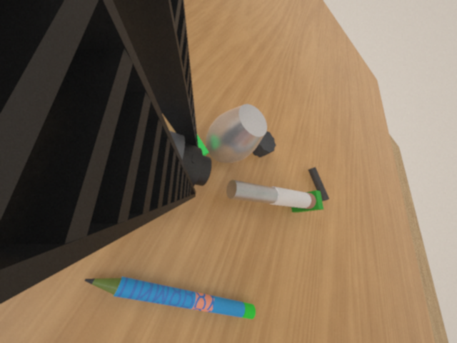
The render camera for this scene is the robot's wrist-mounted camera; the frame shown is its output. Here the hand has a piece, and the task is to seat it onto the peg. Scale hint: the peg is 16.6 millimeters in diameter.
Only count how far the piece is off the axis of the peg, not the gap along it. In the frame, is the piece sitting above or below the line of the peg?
Above
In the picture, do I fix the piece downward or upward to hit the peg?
Fix it downward in the picture.
